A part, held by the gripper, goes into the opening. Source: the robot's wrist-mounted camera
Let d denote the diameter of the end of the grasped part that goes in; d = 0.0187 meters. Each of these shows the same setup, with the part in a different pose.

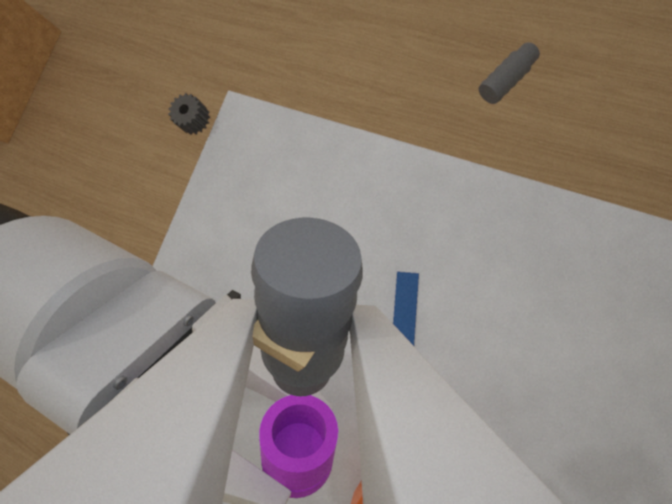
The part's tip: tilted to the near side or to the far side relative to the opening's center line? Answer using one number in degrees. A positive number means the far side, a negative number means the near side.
10
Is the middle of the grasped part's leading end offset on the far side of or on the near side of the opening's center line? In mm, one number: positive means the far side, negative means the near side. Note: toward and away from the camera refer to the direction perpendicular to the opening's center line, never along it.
4.8
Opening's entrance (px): (299, 429)
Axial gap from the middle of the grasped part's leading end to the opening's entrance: 29.9 mm

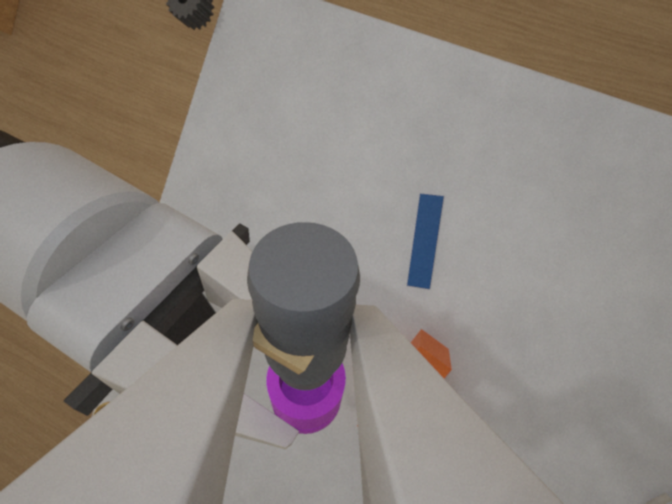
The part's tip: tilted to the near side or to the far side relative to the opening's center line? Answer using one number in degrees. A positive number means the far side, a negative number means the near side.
0
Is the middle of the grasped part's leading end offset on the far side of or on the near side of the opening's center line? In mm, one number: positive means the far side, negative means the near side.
0.0
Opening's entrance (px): (306, 377)
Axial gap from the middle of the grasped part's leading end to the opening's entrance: 15.3 mm

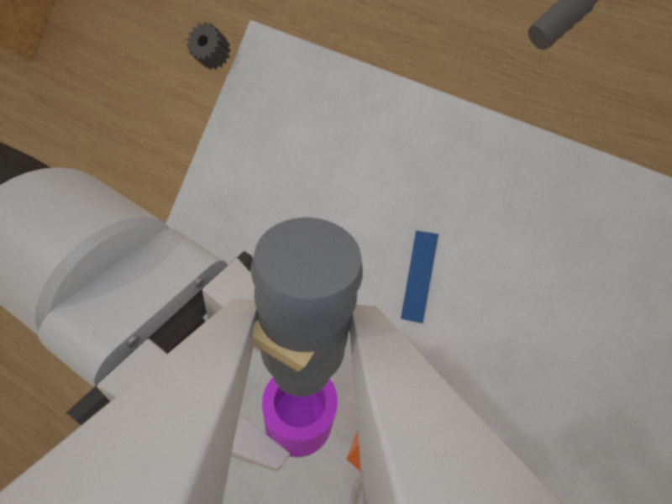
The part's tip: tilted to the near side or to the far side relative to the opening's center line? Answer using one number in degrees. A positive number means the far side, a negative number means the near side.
0
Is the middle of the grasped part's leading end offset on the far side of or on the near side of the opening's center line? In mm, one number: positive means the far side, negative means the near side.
0.0
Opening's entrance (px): (300, 400)
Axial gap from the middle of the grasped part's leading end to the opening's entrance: 27.3 mm

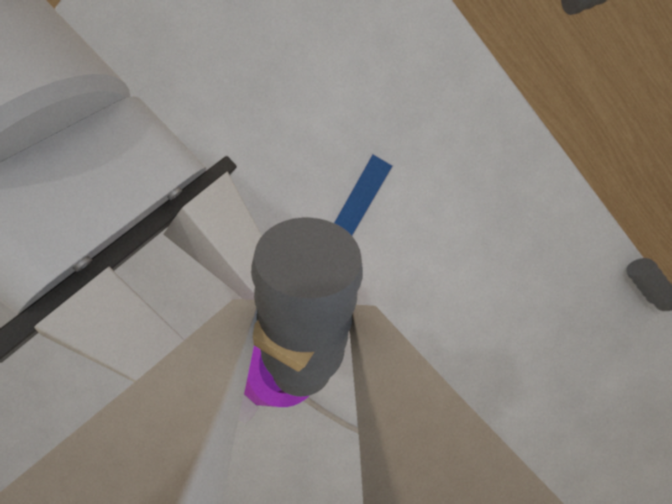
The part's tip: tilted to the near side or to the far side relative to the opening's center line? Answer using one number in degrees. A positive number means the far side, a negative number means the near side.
21
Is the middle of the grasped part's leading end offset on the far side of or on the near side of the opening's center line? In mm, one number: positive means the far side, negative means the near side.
-0.3
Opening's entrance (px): (286, 363)
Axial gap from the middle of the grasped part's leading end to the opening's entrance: 12.6 mm

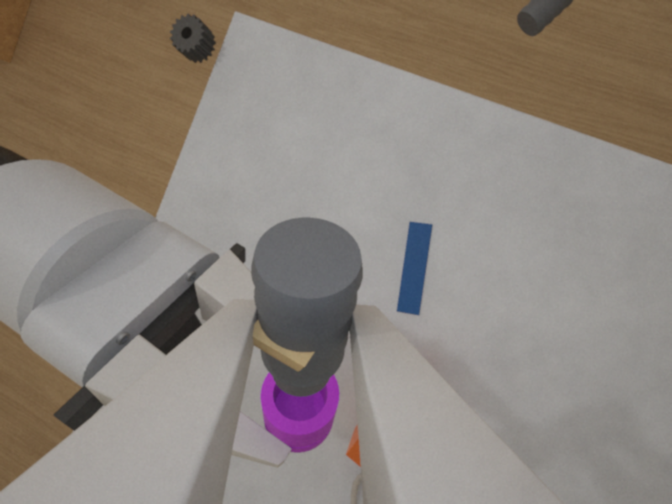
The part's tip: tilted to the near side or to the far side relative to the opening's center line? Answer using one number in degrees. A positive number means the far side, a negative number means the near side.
0
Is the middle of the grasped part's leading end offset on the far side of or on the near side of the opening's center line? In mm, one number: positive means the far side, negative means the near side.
0.0
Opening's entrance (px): (300, 392)
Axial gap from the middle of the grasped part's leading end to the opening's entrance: 20.4 mm

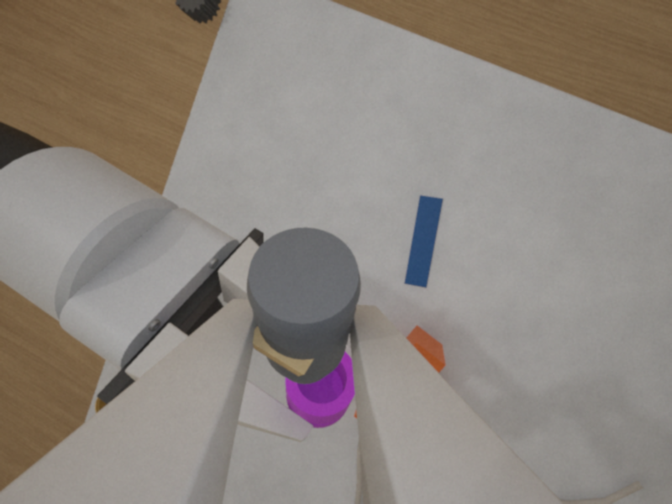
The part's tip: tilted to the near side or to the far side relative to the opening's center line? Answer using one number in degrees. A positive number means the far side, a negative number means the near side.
3
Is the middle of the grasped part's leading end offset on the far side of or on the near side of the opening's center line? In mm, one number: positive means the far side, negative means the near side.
-1.5
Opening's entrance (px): (321, 377)
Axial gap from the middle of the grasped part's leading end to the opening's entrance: 26.3 mm

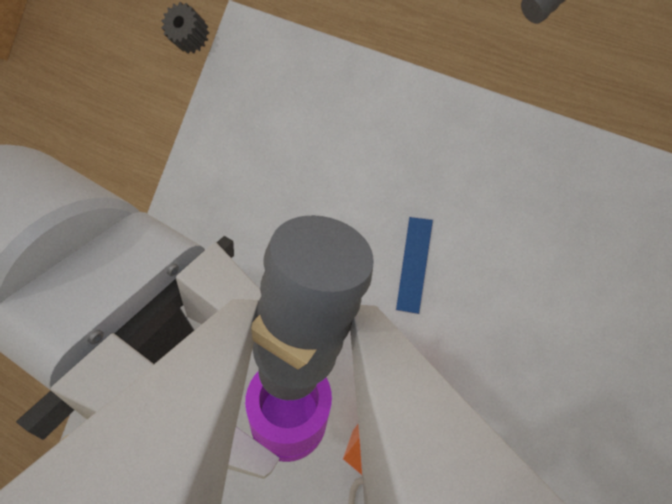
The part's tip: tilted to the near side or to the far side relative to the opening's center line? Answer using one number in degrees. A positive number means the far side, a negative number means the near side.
-3
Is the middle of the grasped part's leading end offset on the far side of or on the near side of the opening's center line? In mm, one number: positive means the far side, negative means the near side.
3.8
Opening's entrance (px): (289, 396)
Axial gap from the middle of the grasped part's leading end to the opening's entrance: 10.6 mm

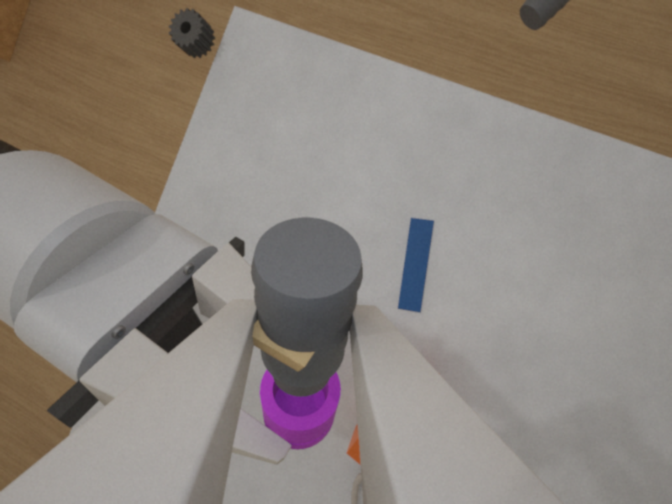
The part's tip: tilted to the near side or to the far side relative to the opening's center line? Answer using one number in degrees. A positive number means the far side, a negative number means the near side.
0
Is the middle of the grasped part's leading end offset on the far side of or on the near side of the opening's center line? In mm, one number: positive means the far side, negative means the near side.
0.0
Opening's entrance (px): (300, 387)
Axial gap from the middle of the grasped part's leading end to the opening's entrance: 16.0 mm
